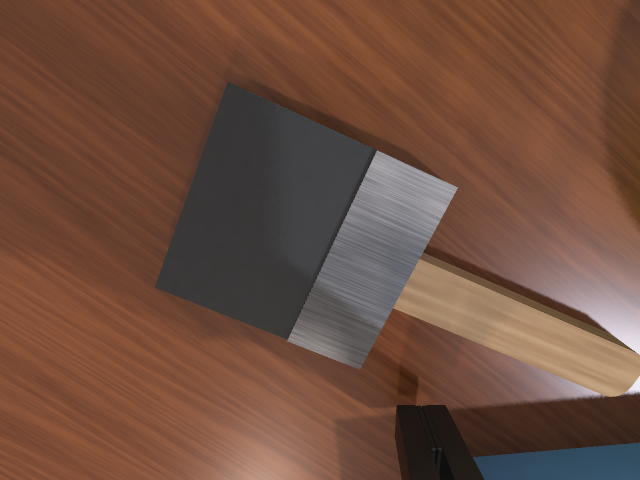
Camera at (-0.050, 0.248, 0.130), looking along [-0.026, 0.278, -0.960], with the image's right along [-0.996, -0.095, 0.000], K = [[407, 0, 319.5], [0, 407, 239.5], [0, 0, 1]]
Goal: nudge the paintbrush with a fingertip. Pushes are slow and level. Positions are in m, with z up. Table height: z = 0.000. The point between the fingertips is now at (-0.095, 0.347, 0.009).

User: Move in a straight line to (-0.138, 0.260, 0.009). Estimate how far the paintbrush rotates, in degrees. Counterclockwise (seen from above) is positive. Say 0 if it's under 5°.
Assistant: 40
